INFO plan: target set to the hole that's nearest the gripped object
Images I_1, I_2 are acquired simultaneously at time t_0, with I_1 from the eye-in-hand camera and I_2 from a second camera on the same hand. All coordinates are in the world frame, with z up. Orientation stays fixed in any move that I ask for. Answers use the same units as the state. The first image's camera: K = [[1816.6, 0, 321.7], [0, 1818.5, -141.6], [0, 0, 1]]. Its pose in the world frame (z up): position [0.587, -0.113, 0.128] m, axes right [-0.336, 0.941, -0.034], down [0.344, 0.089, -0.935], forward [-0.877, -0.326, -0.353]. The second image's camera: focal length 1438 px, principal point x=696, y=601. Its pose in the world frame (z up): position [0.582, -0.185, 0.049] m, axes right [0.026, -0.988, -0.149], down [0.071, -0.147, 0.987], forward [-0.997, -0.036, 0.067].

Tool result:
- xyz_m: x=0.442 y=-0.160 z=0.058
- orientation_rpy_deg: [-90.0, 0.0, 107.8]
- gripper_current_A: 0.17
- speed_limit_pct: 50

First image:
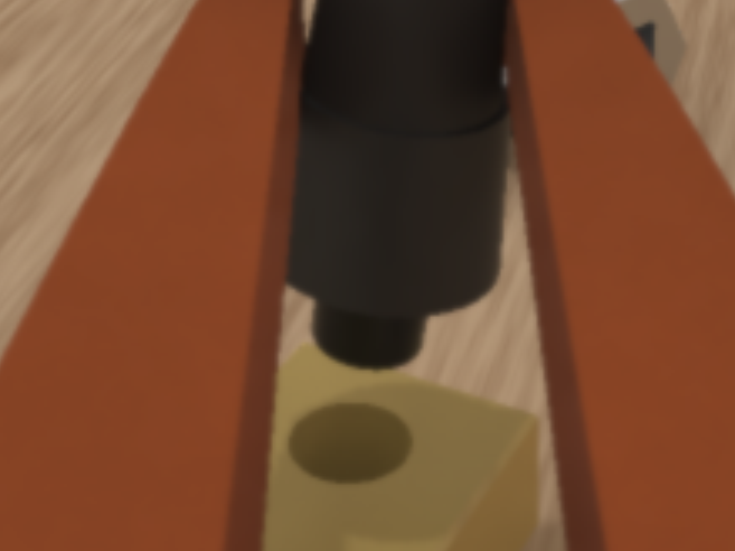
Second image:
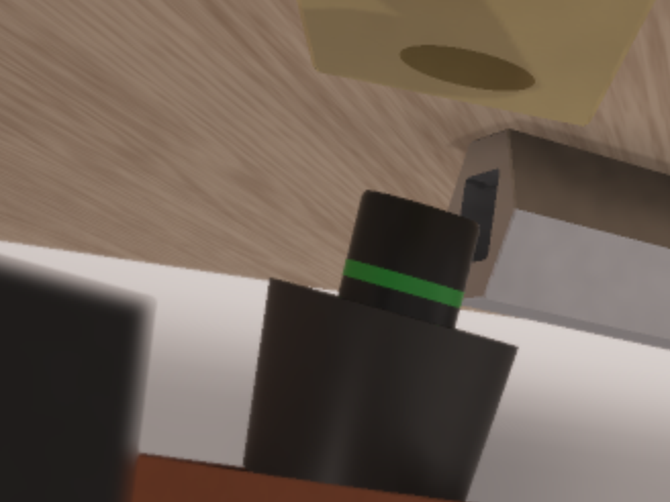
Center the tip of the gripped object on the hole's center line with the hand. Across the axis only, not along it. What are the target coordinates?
x=0.441 y=-0.162 z=0.058
